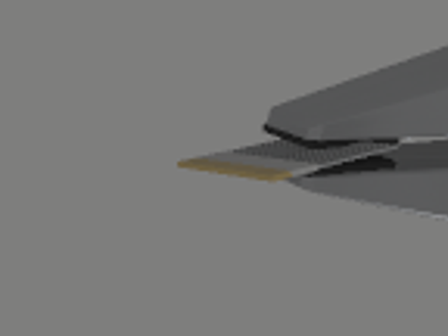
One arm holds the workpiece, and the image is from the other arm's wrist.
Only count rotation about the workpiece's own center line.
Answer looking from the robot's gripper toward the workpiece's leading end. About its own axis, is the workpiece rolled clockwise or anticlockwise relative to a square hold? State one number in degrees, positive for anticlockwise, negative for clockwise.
-11

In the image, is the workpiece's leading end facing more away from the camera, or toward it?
Toward
